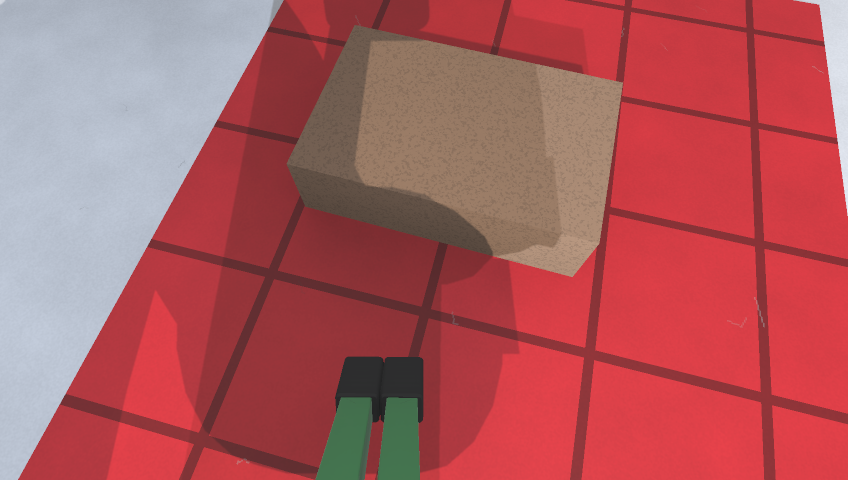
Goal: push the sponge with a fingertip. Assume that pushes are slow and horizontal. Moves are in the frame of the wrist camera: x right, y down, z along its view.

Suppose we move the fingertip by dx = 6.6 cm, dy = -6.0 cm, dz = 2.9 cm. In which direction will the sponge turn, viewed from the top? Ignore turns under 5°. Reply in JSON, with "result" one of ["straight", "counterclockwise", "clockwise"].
{"result": "counterclockwise"}

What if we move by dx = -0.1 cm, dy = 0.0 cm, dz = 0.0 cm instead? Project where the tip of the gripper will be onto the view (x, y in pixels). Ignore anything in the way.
(380, 369)

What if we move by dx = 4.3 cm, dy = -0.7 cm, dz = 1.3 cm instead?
(531, 335)

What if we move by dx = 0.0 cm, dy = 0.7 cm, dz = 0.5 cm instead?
(385, 388)
